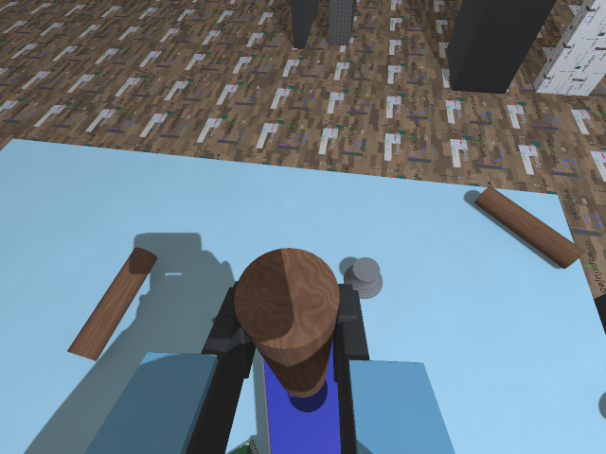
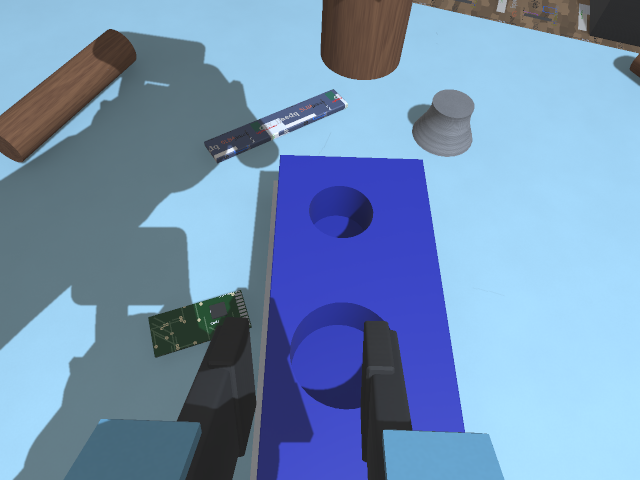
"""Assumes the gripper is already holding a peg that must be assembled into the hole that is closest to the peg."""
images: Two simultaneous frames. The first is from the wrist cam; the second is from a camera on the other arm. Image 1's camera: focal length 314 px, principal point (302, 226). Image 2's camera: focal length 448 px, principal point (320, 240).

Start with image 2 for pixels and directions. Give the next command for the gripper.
It's lined up and straight, so slide it straight in.
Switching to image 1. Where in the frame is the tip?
(302, 370)
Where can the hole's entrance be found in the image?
(307, 388)
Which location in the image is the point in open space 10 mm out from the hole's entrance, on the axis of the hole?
(307, 387)
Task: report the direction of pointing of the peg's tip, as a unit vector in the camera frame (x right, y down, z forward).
[0.03, 0.55, 0.83]
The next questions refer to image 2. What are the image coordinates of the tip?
(360, 54)
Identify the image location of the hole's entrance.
(341, 211)
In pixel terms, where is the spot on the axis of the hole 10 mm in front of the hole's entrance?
(342, 198)
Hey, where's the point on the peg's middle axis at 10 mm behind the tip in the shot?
(364, 25)
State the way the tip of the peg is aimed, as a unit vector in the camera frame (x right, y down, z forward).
[-0.04, 0.53, 0.84]
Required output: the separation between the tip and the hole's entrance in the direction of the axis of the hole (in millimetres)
87.8 mm
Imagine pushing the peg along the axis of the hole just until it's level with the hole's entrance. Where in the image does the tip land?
(339, 211)
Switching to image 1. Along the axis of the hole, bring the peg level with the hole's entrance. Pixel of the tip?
(306, 389)
